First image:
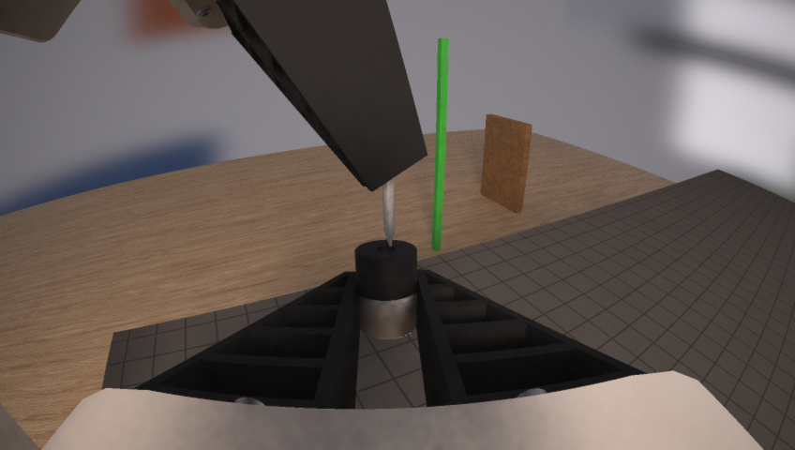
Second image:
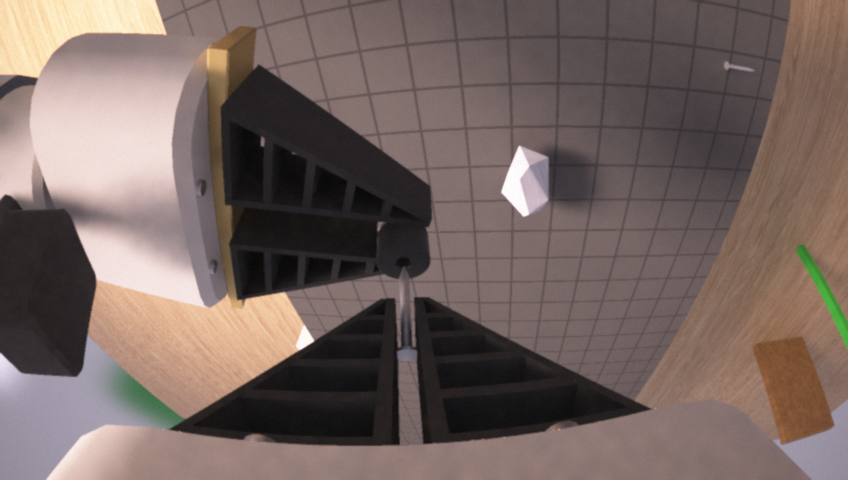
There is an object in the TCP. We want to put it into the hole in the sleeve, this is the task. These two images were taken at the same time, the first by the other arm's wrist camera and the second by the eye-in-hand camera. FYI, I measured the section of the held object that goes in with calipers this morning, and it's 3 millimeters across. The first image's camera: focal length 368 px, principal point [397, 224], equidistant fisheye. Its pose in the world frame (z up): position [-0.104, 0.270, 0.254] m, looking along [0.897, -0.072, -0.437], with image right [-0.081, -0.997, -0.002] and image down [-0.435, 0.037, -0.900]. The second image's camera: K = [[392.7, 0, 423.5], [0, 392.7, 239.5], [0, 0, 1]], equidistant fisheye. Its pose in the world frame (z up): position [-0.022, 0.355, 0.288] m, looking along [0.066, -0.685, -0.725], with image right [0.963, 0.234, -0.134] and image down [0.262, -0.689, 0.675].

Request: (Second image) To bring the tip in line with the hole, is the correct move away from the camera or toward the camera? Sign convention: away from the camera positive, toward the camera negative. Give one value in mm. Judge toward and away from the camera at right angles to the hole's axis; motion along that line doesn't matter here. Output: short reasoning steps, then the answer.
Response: The second image: tip at [404, 266], hole at [403, 263]
The first image: tip at [390, 246], hole at [385, 248]
Let g be the gap along the axis, d the offset away from the second image's camera, and s the offset to the right in the second image
s ≈ 0.1 mm
In the second image it looks 1.1 mm out along the axis: 0.75 g + 0.66 d = 1.1
In the first image it looks 1.2 mm across the axis (right is positive): 0.97 d - 0.26 s = 1.2
Solving: g = 0.4 mm, d = 1.3 mm
Final answer: -1.3
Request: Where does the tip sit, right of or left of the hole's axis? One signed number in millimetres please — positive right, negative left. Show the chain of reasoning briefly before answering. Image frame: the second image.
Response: Tip at [404, 266], hole at [403, 263]
Gap along the axis ≈ 0.3 mm
Pushed straight in, it lands at [404, 265]
Its miss has a component of 0.4 px right
Scale that way ≈ 3.22 px/mm
Offset = 0.4 / 3.22 = 0.1 mm
Final answer: 0.1
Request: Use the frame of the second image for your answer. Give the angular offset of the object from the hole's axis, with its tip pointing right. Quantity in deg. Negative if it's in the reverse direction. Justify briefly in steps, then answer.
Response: Tip at [404, 266]
30 mm back along its center line: [407, 351]
If it were straight, that would be at [407, 352]
The difference has a component of 0.4 px left
At about 3.79 px/mm, that's 0.4 / 3.79 = 0.1 mm
Its tail end leans asin(0.1 / 30) = 0° that way
Final answer: 0
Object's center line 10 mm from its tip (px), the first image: [388, 210]
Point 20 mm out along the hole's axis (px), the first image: [383, 173]
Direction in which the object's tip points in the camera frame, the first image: [0.03, 0.97, 0.26]
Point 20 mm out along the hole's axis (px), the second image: [405, 317]
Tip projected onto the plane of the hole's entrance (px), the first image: [390, 247]
